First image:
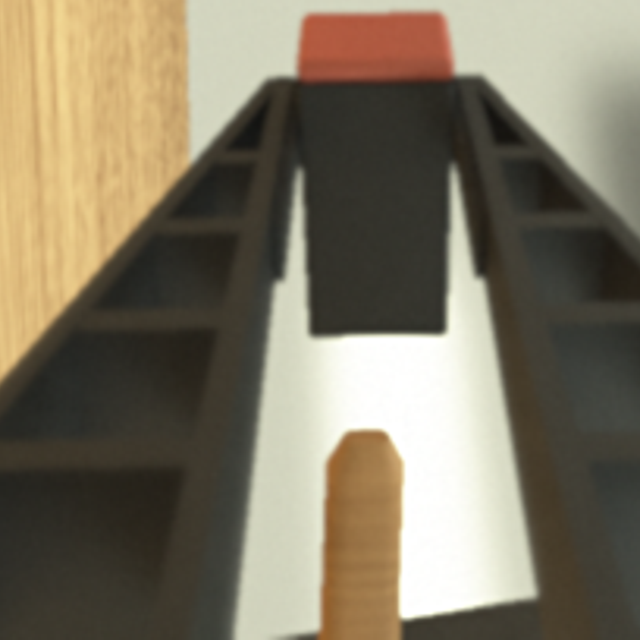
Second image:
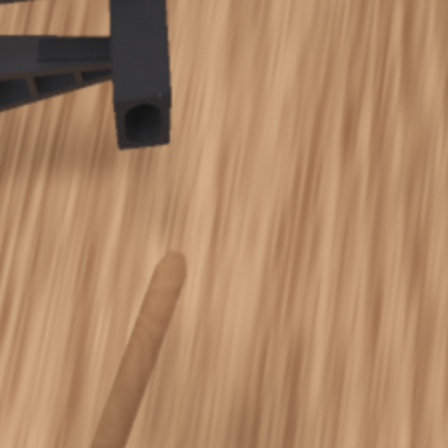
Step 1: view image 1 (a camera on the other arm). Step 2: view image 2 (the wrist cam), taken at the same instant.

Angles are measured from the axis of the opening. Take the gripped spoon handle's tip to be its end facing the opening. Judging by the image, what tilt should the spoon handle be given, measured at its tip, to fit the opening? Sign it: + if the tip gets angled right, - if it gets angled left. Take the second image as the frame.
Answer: -22°

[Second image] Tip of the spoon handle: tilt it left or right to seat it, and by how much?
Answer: Left by 22°

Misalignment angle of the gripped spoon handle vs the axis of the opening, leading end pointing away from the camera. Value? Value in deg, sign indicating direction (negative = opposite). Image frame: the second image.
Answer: -2

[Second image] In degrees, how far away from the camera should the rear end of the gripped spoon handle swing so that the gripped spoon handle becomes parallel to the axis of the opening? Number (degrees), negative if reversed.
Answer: -2

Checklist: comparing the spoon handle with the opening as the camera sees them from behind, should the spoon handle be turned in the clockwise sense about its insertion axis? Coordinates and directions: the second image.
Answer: No

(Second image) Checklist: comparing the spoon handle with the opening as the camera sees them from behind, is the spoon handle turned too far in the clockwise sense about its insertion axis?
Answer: Yes

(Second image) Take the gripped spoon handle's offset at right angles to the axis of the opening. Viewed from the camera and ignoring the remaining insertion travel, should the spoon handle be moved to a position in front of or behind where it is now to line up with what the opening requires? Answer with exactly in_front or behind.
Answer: in_front
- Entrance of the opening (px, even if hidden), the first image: [377, 301]
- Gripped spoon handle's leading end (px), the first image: [366, 435]
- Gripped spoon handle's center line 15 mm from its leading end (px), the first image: [363, 541]
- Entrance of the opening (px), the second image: [143, 124]
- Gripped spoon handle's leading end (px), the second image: [175, 257]
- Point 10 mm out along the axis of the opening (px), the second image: [145, 166]
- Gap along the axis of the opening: 30 mm
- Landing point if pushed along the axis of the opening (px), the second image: [167, 126]
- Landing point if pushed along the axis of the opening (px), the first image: [364, 270]

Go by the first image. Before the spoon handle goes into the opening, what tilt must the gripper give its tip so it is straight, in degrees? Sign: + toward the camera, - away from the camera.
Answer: +22°
